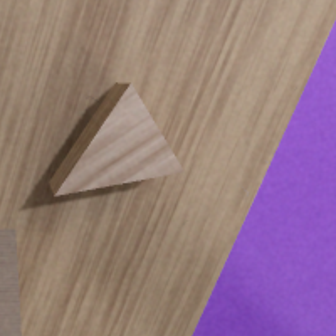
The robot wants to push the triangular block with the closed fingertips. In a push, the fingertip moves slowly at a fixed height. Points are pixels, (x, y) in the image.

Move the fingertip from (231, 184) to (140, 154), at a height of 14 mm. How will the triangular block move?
It slides along with almost no turn.
